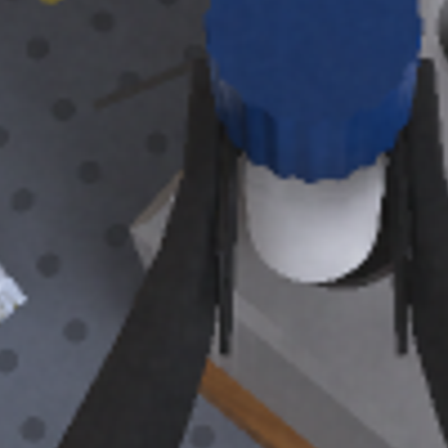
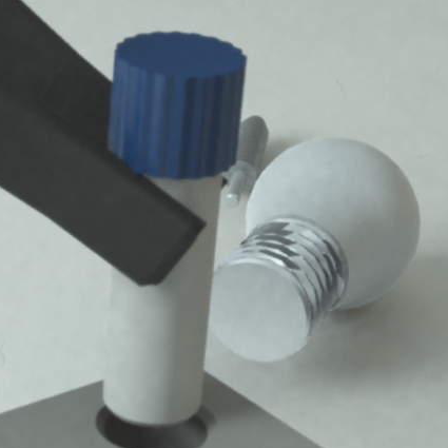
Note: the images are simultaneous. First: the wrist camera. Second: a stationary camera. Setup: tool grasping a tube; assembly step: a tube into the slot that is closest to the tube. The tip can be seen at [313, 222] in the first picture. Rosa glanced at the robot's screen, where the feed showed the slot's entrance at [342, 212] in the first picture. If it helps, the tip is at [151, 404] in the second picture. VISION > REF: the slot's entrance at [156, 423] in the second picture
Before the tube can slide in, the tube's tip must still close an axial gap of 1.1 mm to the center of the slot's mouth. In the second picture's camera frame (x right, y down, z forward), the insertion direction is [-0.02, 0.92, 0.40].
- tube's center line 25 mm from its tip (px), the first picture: [313, 146]
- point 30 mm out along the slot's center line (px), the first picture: [345, 127]
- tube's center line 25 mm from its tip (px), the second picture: [164, 252]
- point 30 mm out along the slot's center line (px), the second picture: [164, 237]
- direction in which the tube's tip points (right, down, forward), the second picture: [-0.06, 0.91, 0.41]
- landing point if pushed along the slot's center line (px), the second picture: [150, 410]
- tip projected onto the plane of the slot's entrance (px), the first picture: [313, 225]

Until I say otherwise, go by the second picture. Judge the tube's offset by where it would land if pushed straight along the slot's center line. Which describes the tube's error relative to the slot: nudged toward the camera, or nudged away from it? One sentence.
It's nudged away from the camera.

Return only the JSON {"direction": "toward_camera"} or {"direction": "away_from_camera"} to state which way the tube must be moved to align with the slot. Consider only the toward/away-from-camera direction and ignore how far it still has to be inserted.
{"direction": "toward_camera"}

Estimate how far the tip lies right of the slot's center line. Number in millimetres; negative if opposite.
-0.8

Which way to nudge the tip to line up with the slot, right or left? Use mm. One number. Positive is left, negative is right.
-0.8
